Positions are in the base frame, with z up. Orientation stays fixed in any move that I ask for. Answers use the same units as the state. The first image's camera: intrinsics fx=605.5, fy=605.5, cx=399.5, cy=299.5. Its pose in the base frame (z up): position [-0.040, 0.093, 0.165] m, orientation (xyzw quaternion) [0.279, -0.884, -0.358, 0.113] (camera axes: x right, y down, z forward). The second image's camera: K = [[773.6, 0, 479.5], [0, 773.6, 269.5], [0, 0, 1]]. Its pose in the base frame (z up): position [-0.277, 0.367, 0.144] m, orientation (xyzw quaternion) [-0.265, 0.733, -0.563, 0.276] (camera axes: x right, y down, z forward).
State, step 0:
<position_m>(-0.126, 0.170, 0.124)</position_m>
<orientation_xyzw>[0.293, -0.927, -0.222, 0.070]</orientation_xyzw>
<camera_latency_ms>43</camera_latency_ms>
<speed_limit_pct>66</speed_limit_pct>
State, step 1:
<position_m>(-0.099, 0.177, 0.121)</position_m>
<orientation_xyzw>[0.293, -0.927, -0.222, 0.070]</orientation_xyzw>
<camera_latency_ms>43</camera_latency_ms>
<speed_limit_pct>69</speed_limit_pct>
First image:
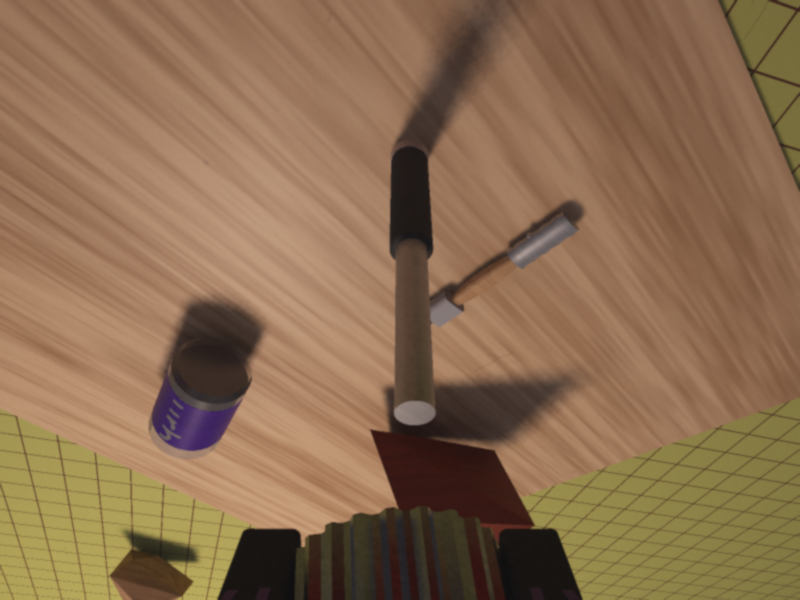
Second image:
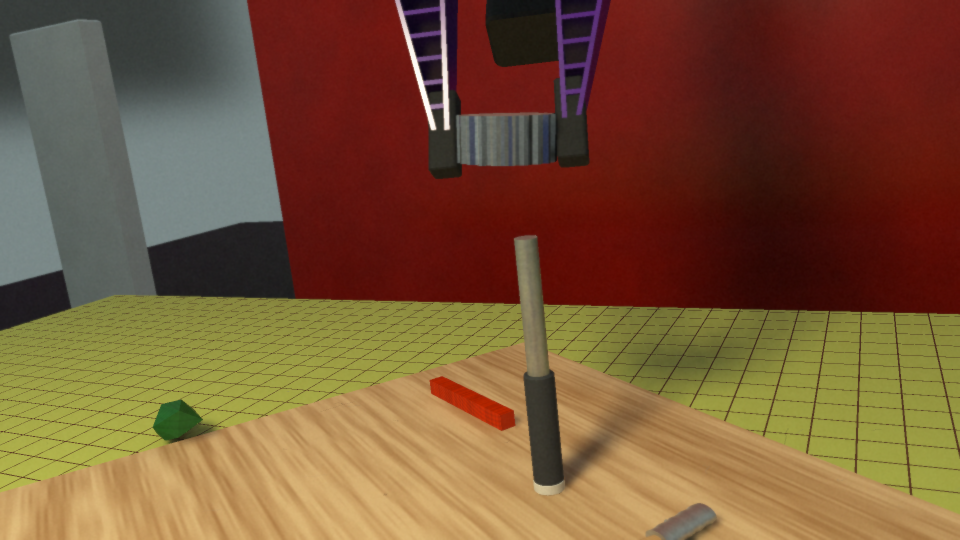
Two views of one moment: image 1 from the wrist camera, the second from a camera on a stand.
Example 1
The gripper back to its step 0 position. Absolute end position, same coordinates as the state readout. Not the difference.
(-0.126, 0.170, 0.124)
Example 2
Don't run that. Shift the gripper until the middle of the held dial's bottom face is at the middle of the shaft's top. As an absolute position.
(-0.101, 0.173, 0.094)
